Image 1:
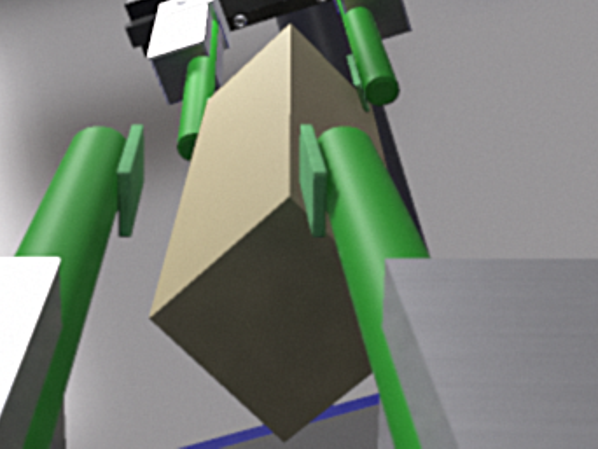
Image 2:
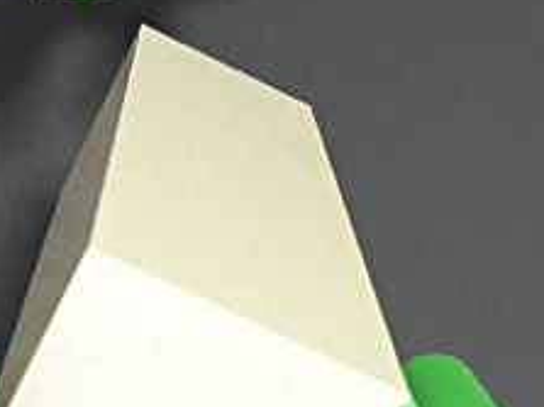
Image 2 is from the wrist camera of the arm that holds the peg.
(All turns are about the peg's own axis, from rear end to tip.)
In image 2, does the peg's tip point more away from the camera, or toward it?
Away
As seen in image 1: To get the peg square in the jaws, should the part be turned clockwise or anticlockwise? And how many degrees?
Clockwise, 26°
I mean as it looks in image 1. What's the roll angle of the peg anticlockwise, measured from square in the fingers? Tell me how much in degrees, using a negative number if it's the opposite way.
26
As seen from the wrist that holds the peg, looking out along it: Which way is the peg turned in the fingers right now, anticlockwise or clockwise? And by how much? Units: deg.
Clockwise, 26°
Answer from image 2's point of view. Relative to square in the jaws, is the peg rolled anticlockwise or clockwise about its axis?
Clockwise
